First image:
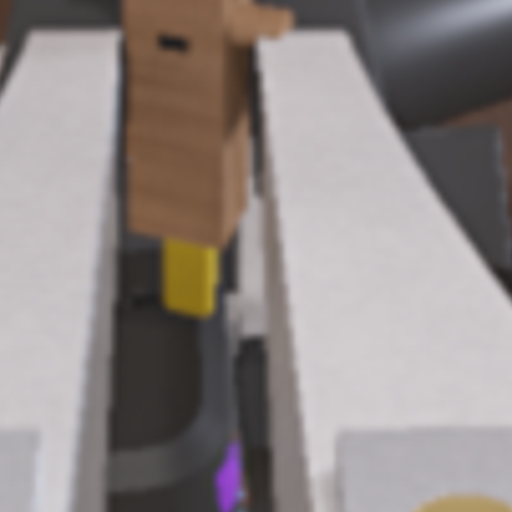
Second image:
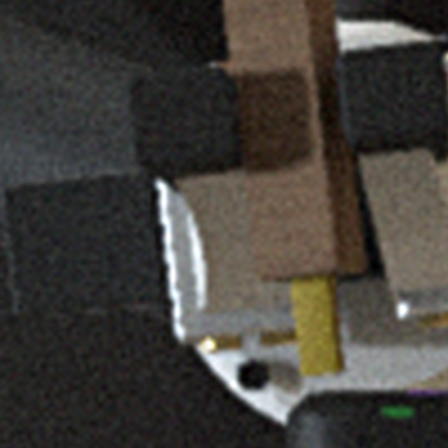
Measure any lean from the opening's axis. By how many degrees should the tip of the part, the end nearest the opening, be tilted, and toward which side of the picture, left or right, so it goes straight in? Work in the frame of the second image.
7° to the left
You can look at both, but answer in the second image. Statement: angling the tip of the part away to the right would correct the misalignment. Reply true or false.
false
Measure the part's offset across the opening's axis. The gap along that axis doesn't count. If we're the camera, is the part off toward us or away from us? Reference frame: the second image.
away from us
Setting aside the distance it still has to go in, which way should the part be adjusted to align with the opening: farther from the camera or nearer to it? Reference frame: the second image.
Nearer
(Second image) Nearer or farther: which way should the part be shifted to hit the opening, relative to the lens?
Nearer
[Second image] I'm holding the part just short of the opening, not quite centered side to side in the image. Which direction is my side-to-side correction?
Rightward.
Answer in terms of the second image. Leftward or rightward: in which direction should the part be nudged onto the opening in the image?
Rightward
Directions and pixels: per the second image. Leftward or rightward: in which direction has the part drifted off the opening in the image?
Leftward
